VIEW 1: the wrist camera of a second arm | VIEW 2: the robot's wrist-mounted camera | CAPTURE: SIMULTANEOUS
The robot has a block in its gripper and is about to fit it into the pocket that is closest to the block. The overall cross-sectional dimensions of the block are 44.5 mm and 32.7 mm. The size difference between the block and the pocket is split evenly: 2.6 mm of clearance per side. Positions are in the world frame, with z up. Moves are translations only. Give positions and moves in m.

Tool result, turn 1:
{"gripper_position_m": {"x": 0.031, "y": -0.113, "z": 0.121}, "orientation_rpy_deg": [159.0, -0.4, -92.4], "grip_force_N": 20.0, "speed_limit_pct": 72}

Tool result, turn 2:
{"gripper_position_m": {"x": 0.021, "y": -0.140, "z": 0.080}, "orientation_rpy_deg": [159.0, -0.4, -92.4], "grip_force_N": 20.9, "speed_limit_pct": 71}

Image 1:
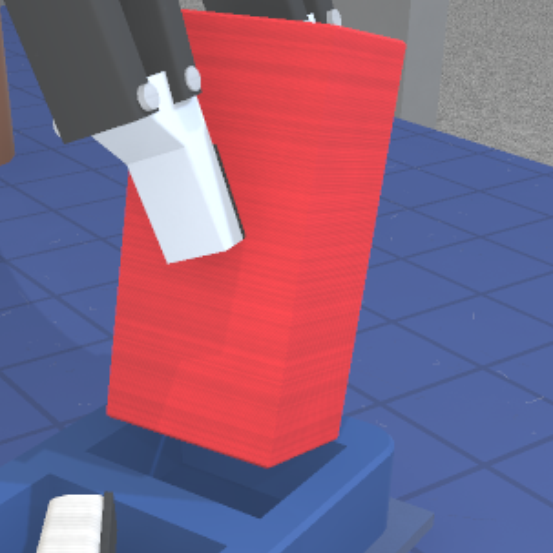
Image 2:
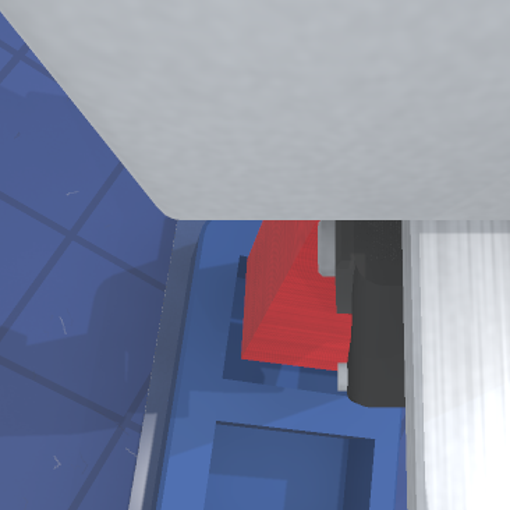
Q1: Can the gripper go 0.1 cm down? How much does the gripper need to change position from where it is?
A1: {"x": 0.000, "y": 0.000, "z": -0.001}
